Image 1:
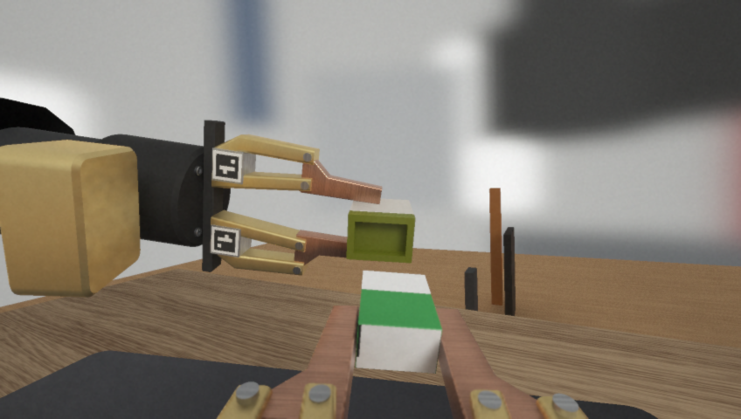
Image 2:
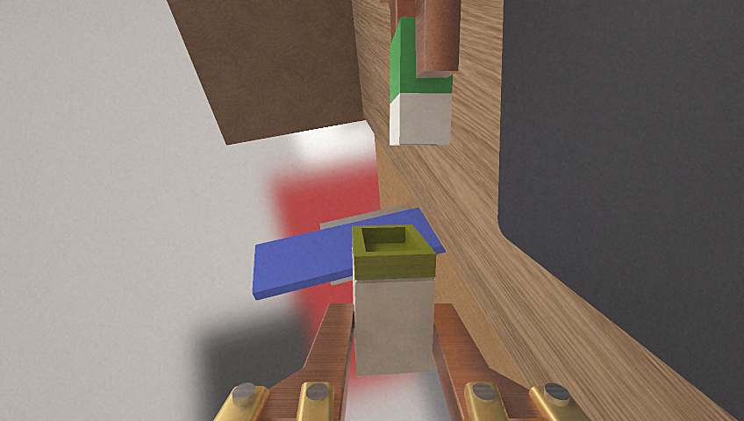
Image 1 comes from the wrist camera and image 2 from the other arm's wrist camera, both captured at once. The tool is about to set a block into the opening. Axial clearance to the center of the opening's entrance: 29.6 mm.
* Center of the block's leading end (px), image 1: (392, 289)
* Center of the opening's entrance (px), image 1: (380, 239)
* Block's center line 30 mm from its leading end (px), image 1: (397, 340)
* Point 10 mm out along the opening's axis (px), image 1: (380, 246)
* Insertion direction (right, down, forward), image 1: [0.03, -0.24, 0.97]
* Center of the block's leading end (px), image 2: (416, 145)
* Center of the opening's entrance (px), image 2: (388, 237)
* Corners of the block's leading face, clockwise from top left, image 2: (389, 145), (399, 145), (450, 144), (430, 145)
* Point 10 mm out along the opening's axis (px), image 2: (388, 207)
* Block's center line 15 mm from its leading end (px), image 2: (417, 97)
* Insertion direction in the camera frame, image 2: [0.00, 0.98, 0.20]
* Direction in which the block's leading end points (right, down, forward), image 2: [0.00, 0.98, 0.18]
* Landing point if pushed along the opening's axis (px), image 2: (414, 232)
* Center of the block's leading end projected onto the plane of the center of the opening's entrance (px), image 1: (390, 259)
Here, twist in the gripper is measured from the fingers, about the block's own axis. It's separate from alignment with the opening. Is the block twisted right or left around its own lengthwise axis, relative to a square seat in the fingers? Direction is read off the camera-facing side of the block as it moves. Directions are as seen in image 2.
Left
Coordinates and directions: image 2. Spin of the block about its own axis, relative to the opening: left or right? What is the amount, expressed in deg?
Left, 1°
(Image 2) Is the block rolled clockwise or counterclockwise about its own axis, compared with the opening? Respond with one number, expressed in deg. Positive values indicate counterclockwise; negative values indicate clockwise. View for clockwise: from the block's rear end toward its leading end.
-1
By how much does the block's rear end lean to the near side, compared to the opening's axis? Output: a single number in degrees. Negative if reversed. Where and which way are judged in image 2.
-1
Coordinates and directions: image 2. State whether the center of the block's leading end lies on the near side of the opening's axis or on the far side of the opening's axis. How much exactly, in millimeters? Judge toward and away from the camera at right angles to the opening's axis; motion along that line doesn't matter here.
Far side, 7.2 mm
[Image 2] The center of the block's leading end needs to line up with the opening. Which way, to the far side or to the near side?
Near side
